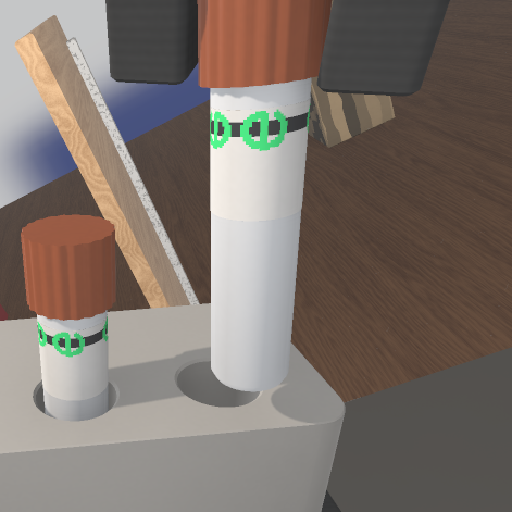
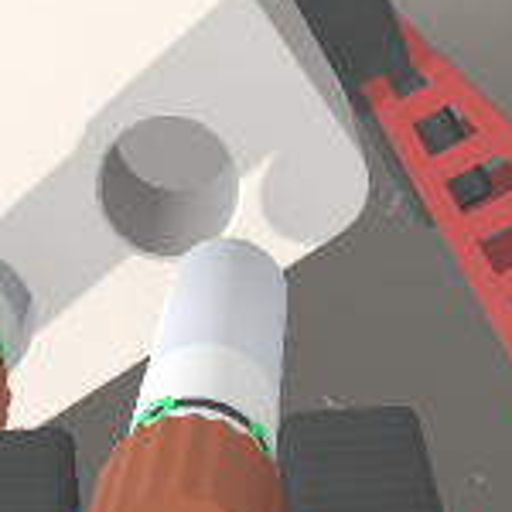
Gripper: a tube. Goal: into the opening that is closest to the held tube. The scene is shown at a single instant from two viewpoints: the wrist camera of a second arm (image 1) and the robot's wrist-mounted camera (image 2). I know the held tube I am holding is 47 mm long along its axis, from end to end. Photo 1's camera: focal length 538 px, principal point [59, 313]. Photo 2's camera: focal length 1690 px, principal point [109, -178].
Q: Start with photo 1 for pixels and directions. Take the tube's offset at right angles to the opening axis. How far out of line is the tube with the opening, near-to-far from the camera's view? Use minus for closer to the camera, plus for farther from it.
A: -7.5 mm

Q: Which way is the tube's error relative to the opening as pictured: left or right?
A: Right

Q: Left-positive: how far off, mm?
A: -4.0 mm

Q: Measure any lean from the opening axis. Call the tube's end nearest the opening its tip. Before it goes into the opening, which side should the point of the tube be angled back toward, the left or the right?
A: It should be angled back toward the left.

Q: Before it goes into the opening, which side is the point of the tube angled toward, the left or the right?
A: It's angled toward the right.
